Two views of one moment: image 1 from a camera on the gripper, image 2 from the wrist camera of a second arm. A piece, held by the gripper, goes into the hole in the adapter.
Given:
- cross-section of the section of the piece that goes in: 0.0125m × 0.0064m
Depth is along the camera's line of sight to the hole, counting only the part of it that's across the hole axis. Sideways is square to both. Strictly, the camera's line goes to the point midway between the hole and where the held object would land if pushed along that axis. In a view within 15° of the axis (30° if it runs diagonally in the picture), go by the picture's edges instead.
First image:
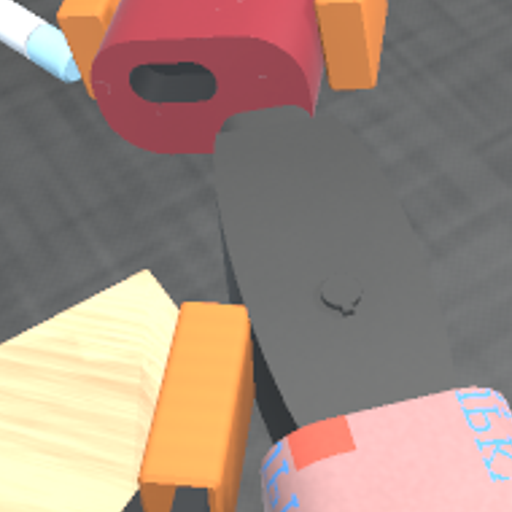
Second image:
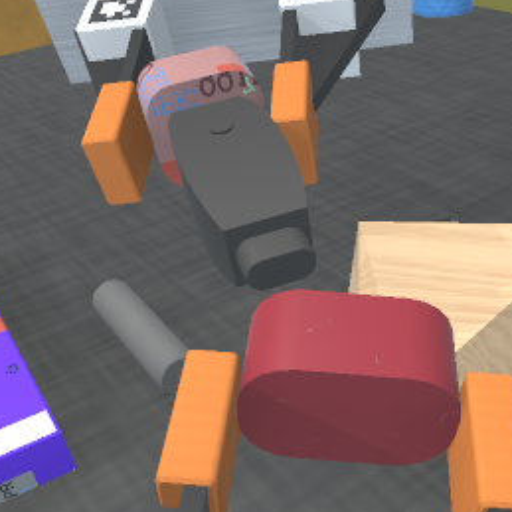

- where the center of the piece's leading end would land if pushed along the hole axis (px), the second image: (275, 318)
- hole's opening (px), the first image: (173, 83)
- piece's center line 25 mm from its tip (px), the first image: (313, 266)
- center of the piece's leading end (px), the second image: (282, 270)
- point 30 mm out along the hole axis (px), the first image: (118, 235)
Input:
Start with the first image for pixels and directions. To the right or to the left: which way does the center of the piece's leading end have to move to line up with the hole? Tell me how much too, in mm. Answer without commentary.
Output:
left, 13.4 mm
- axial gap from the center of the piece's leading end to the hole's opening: 11.4 mm
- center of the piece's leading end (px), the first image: (265, 127)
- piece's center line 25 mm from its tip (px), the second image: (243, 194)
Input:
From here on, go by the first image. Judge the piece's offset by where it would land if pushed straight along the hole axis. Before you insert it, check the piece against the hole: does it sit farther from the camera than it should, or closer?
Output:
Closer
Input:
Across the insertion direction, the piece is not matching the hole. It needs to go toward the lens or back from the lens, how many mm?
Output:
Back from the lens, 7.8 mm.
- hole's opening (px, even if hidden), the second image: (374, 330)
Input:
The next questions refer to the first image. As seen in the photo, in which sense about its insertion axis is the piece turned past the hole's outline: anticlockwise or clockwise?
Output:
clockwise
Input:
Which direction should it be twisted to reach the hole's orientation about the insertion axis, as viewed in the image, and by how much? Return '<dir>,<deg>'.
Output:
counterclockwise,9
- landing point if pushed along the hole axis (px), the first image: (278, 73)
